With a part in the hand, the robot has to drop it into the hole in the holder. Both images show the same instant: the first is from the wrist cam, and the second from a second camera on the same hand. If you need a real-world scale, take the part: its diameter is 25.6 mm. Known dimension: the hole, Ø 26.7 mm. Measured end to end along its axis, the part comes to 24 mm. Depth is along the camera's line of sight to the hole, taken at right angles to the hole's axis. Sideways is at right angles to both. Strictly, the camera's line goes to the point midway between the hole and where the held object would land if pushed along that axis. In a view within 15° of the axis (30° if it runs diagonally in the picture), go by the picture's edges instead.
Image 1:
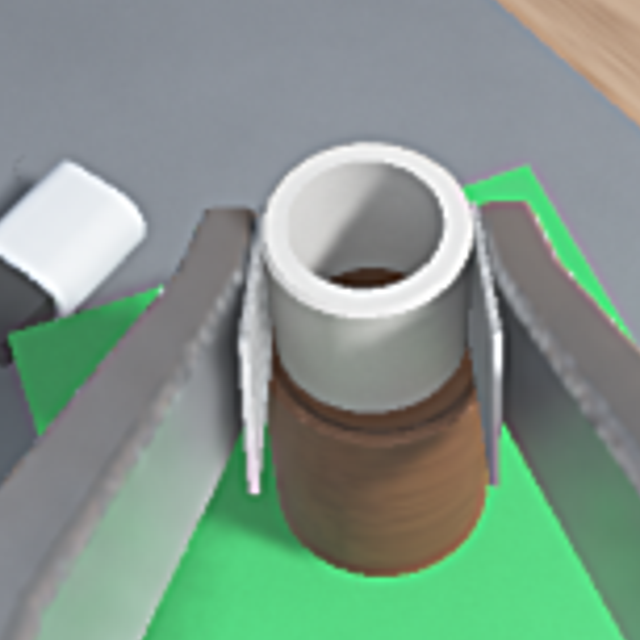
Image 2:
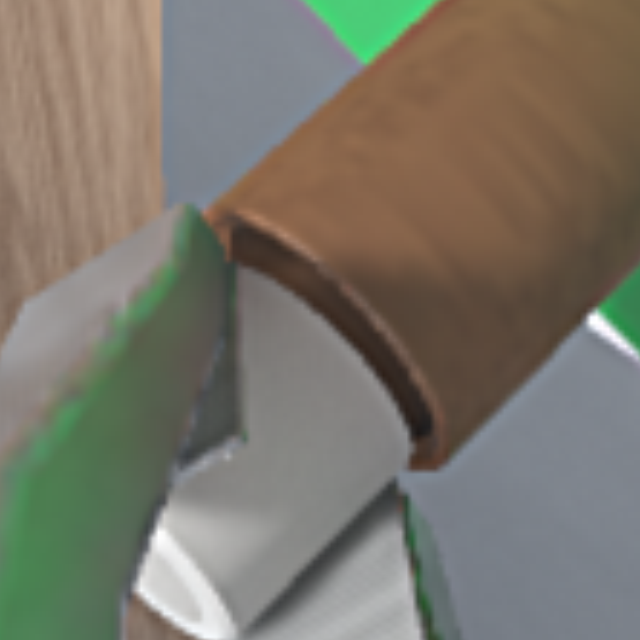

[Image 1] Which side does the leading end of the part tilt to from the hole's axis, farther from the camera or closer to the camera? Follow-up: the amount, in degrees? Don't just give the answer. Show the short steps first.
If it were straight, the part would be seen about 32° from end-on
It's seen about 31° from end-on
Its back end leans 32 - 31 = 1° closer to the camera, so its leading end points farther from the camera
=> Farther, 1°
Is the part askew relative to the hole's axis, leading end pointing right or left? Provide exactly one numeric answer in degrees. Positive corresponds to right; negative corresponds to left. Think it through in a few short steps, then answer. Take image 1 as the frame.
Leading end at [371, 327]
20 mm back along its center line: [366, 243]
If it were straight, that would be at [369, 241]
The difference has a component of 3.0 px left
At about 8.23 px/mm, that's 3.0 / 8.23 = 0.4 mm
Its back end leans asin(0.4 / 20) = 1° that way, so its leading end points right
=> 1
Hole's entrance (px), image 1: [379, 335]
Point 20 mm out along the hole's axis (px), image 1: [378, 251]
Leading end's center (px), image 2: [308, 367]
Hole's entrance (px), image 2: [317, 344]
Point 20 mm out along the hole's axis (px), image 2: [165, 487]
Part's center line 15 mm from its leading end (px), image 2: [196, 477]
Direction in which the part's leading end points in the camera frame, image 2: [0.68, -0.59, 0.44]
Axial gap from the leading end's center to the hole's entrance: 2.1 mm
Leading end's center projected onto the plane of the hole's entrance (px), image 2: [323, 352]
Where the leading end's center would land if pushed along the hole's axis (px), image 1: [371, 335]
